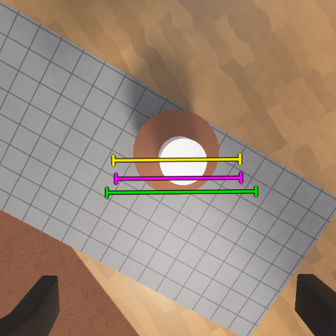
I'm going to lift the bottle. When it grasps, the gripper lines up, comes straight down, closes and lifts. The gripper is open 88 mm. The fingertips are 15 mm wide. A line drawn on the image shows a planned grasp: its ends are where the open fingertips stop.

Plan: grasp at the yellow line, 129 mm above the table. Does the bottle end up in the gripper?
Yes
